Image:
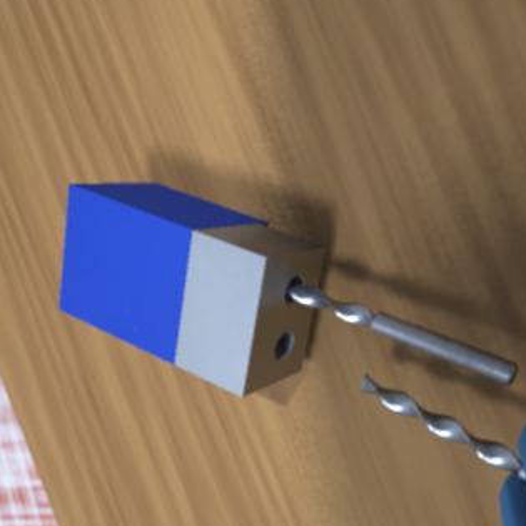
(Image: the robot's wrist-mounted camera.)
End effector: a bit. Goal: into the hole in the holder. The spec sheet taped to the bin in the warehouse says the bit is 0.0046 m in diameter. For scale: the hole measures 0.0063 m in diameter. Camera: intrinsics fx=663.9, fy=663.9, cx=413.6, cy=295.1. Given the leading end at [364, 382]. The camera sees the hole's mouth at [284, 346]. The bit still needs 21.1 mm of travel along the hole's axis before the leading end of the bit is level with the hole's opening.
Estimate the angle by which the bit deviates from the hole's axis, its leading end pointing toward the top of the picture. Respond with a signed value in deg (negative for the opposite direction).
4
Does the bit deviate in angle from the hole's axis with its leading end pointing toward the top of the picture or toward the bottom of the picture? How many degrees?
up, 4 degrees
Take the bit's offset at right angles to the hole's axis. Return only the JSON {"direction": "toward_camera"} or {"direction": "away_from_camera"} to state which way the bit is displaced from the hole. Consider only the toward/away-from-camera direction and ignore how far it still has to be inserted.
{"direction": "away_from_camera"}
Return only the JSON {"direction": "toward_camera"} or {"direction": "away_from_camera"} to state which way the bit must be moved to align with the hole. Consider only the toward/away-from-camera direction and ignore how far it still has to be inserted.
{"direction": "toward_camera"}
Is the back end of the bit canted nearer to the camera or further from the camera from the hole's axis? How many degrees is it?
nearer, 4 degrees
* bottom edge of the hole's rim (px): [278, 359]
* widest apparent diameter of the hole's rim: 28 px
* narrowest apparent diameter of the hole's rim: 14 px
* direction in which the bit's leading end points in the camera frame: [-0.82, -0.37, 0.44]
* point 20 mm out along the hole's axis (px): [358, 378]
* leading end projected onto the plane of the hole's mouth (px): [285, 348]
